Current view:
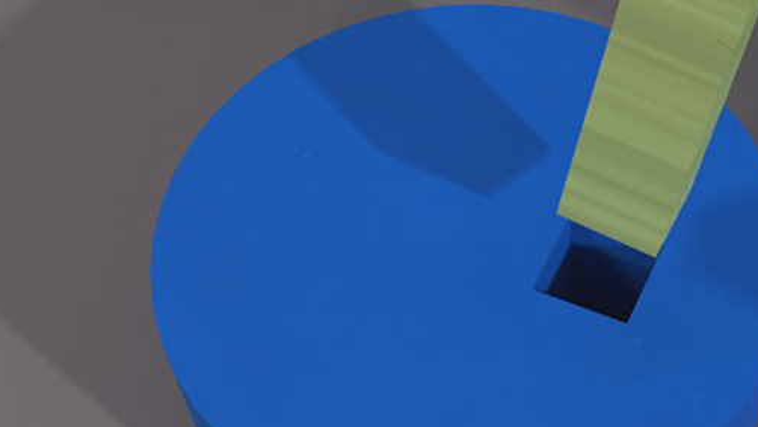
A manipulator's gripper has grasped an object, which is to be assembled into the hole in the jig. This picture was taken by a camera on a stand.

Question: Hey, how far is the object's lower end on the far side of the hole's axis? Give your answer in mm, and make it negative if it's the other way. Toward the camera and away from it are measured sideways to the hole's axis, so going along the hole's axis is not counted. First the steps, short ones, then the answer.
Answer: Lower end at [622, 207], hole at [598, 267]
Gap along the axis ≈ 19.9 mm
Pushed straight in, it lands at [617, 270]
Its miss has a component of 1.5 px closer to the camera
Scale that way ≈ 4.4 px/mm
Offset = 1.5 / 4.4 = 0.3 mm
Answer: -0.3
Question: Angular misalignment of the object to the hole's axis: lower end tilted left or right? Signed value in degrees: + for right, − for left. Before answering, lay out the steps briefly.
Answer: Lower end at [622, 207]
30 mm back along its center line: [667, 76]
If it were straight, that would be at [632, 95]
The difference has a component of 33.8 px right
At about 6.2 px/mm, that's 33.8 / 6.2 = 5.5 mm
Its back end leans asin(5.5 / 30) = 11° that way, so its lower end points left
Answer: -11
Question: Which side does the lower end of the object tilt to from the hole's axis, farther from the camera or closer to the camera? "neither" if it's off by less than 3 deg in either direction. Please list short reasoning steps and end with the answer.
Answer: Lower end at [622, 207]
30 mm back along its center line: [667, 76]
If it were straight, that would be at [632, 95]
The difference has a component of 25.5 px farther from the camera
At about 4.79 px/mm, that's 25.5 / 4.79 = 5.3 mm
Its back end leans asin(5.3 / 30) = 10° that way, so its lower end points closer to the camera
Answer: closer
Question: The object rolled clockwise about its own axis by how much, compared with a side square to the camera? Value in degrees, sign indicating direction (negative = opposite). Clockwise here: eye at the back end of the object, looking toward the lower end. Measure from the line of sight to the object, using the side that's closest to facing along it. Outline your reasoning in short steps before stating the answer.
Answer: Across its lower end, its midline runs from [579, 188] to [666, 226]
Square to the camera, that would run from [577, 191] to [667, 222]
So it's rolled about 7° clockwise
Answer: +7
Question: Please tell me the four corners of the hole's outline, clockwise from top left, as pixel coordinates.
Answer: [571, 212], [663, 245], [626, 323], [531, 289]
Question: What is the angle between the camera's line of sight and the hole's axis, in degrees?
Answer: 34
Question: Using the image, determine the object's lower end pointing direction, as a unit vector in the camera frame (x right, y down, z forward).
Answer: [-0.21, 0.61, 0.77]
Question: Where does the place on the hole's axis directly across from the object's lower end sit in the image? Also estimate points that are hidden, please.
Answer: [602, 204]
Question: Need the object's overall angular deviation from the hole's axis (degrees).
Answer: 15
